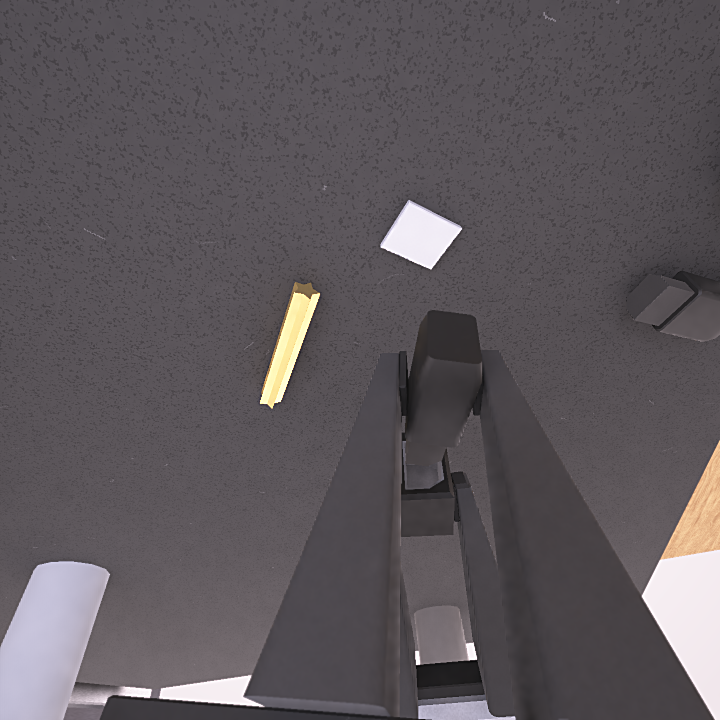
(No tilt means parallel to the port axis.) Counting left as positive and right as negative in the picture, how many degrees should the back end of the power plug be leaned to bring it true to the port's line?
11°
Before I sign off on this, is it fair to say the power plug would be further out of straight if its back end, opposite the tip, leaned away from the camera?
No
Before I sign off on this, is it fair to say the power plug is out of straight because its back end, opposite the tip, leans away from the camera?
No
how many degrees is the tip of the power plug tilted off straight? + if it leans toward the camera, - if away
-3°
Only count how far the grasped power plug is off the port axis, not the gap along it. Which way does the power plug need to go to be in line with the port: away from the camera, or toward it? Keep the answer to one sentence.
It needs to go away from the camera.
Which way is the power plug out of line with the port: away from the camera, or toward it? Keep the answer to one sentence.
It is out of line toward the camera.
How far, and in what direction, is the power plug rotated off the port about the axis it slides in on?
5 degrees clockwise
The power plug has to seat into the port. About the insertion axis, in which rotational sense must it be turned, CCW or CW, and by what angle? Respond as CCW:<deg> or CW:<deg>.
CCW:5
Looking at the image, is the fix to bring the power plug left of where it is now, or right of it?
The fix is to bring it left.
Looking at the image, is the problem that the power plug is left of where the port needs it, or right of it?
It's right of it.
